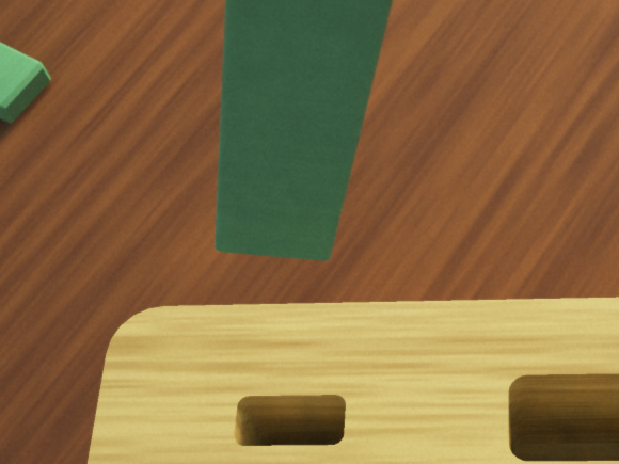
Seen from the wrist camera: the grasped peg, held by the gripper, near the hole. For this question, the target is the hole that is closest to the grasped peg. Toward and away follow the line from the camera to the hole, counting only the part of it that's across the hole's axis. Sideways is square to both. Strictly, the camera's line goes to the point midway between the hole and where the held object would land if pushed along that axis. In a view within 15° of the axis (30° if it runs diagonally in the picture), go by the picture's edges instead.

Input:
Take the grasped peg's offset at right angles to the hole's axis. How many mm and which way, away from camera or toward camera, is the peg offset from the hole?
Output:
14.6 mm away from the camera.
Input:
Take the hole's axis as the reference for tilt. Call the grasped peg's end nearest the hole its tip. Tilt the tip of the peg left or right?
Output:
Right
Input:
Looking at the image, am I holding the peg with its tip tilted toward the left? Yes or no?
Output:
Yes
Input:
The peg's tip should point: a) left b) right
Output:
b
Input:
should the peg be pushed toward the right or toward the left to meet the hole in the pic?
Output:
toward the left
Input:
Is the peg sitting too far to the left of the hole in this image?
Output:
No
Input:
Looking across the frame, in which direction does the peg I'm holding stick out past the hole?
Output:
To the right.
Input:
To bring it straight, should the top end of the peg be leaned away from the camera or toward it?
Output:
Lean it 8.7 degrees away from the camera.
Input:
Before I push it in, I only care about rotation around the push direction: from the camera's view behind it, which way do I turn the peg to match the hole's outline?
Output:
Clockwise
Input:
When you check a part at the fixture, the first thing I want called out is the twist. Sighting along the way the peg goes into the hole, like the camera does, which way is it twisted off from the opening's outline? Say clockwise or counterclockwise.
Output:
counterclockwise
